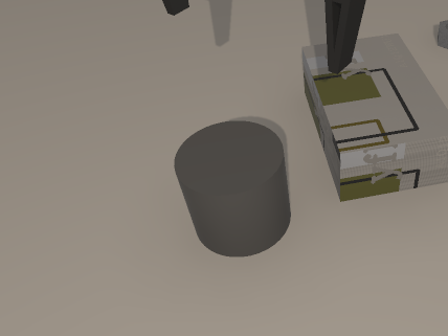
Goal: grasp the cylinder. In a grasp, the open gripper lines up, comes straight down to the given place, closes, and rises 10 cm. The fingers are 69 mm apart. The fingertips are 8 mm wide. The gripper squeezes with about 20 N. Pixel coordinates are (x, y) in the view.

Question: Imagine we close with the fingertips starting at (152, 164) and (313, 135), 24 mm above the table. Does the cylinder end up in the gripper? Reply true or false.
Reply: false
